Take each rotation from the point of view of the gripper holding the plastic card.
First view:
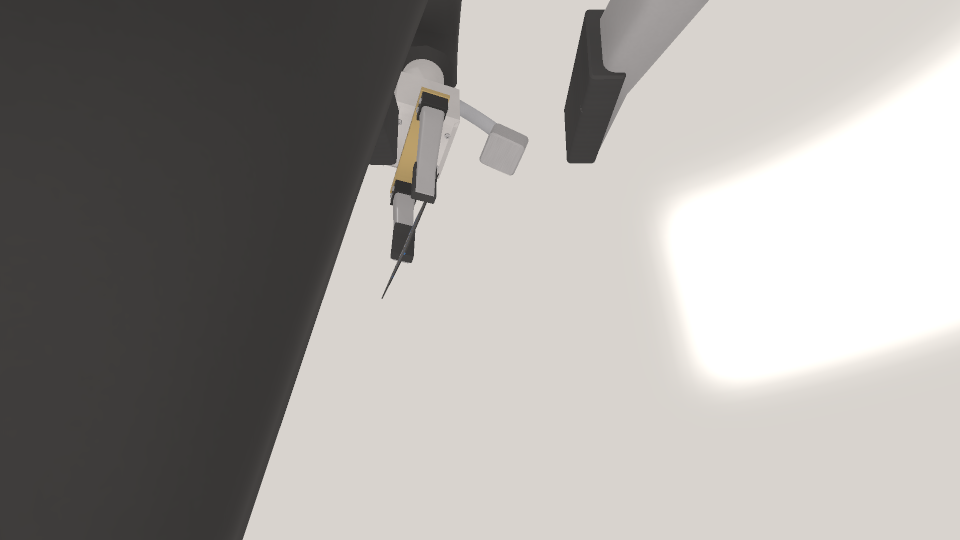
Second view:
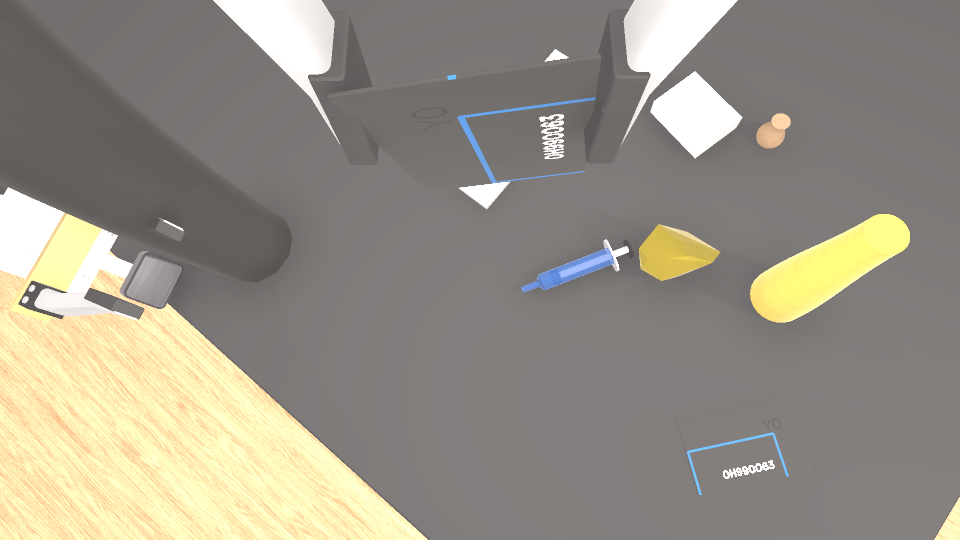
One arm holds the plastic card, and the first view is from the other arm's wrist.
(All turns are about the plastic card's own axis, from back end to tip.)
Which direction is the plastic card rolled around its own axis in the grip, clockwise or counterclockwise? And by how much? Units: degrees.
Counterclockwise, 5°
